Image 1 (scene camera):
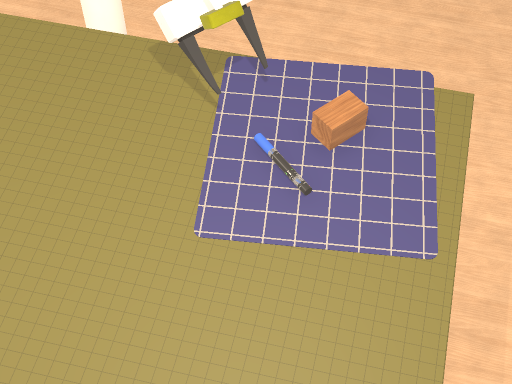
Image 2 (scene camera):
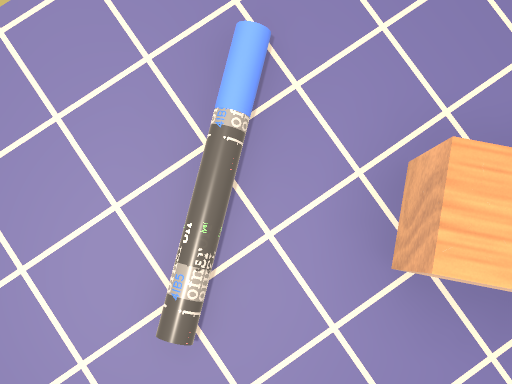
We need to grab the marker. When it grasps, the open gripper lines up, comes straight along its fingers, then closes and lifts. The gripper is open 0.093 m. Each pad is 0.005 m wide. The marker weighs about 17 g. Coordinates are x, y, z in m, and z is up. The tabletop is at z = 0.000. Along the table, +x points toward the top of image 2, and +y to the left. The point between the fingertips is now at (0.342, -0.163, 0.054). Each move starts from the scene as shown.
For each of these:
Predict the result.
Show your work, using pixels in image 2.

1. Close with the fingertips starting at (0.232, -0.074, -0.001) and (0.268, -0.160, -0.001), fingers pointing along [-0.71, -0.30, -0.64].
Open fingertips: (164, 112) and (350, 37)
Their height above the table: -0.001 m
Way in: a finger hits the table at (355, 26).
Answer: A finger hits the table on the way in.

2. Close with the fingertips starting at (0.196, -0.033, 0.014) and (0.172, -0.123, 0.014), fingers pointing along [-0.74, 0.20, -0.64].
Open fingertips: (58, 187) and (272, 244)
Their height above the table: 0.014 m
Way in: clear.
The fingers overlap it by 0.006 m from their tips.
They meet a corner or a slope.
That's too steep for friction to hold.
Answer: It slips out as the fingers close.

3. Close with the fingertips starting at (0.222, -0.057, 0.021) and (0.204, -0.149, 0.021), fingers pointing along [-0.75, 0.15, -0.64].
Open fingertips: (114, 122) and (335, 165)
Their height above the table: 0.021 m
Way in: clear.
Between the pads: nothing. They close 0.004 m to the side of it.
Answer: The fingers miss it, and close on air.
